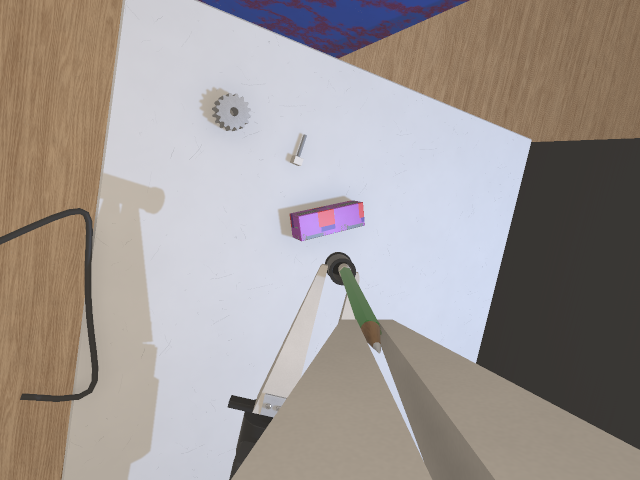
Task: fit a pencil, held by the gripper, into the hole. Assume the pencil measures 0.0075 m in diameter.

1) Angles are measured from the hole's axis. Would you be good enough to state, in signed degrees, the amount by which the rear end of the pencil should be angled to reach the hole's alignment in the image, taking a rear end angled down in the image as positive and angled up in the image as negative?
-2.2°
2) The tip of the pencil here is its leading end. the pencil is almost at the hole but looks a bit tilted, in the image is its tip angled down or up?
its tip is angled up.
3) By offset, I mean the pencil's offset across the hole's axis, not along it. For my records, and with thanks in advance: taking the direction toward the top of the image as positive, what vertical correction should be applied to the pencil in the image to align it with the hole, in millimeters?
-3.1 mm
